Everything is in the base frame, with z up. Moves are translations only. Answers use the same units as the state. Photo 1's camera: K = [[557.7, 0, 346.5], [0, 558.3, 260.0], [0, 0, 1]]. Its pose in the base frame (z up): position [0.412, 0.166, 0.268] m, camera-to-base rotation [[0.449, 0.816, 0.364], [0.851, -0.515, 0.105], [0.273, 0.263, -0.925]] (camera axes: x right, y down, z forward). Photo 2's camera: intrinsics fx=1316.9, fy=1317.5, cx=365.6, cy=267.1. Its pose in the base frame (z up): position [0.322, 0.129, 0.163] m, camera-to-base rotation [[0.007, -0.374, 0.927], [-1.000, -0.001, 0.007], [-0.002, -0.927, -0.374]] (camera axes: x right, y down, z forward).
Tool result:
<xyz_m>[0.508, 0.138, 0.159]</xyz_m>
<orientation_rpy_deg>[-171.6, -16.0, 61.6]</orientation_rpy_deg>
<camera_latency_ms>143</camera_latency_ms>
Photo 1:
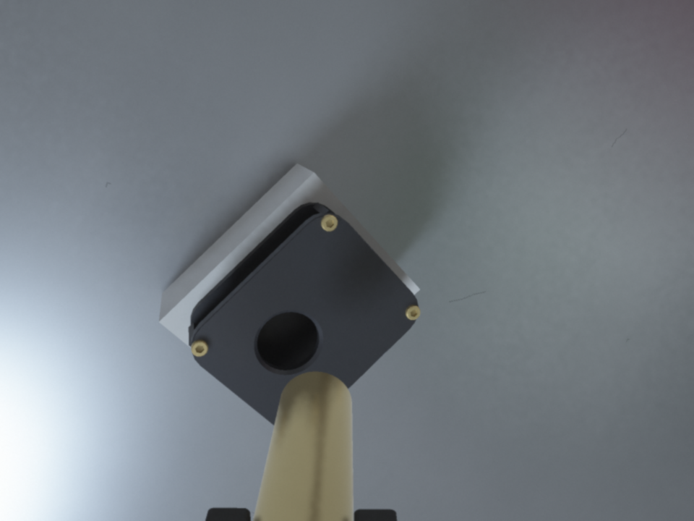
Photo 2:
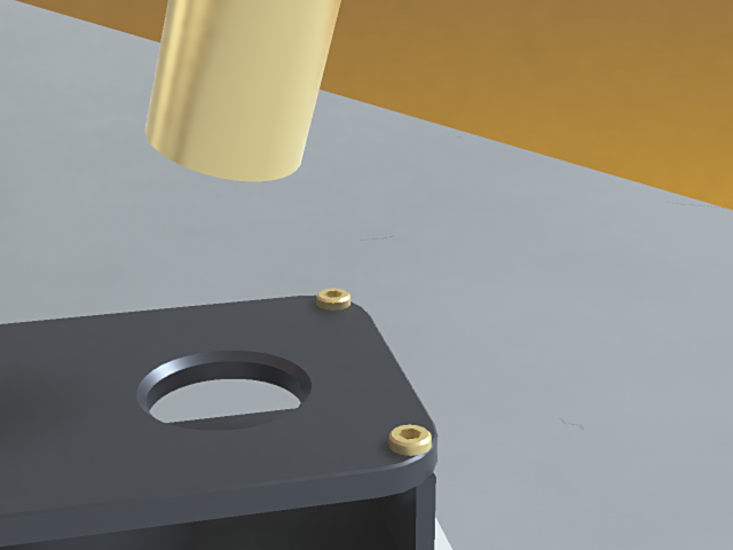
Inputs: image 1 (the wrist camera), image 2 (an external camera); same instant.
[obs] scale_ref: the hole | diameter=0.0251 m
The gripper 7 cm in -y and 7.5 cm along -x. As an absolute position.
[0.433, 0.068, 0.159]
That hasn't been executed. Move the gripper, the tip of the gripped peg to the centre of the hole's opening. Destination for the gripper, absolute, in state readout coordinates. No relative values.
[0.502, 0.139, 0.120]
